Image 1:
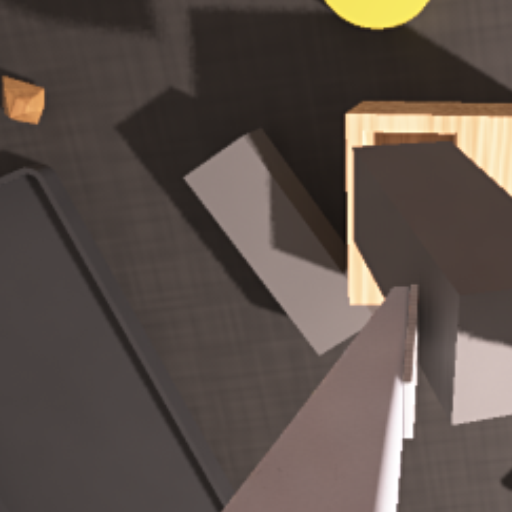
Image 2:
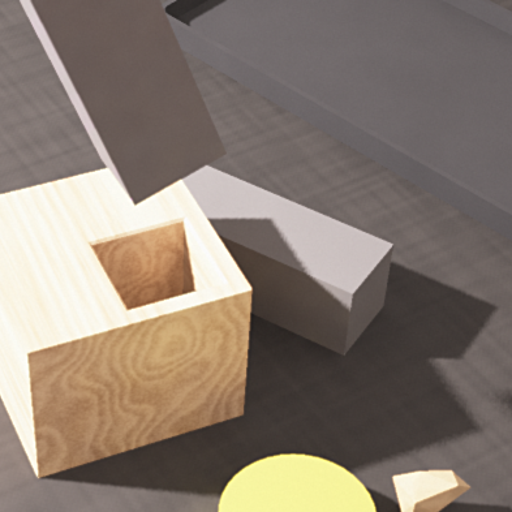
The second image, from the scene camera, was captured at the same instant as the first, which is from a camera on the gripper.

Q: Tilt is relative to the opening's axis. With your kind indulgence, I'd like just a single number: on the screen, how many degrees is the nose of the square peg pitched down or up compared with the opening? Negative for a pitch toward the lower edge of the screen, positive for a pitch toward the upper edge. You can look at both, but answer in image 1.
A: +10°

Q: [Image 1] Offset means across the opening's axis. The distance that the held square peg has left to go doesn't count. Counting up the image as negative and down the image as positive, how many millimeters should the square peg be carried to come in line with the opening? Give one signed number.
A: +3.4 mm

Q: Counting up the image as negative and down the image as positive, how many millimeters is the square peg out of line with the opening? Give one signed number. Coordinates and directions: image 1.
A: -3.4 mm

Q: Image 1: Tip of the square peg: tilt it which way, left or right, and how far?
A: 19° to the right
